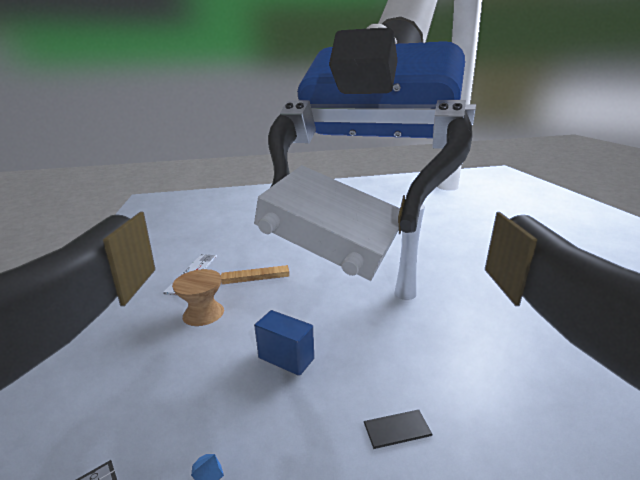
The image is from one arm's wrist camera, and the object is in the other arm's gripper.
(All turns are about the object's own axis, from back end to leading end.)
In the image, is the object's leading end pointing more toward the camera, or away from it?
Toward

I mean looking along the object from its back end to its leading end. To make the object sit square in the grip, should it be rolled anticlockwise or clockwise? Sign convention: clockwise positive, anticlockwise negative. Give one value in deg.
18
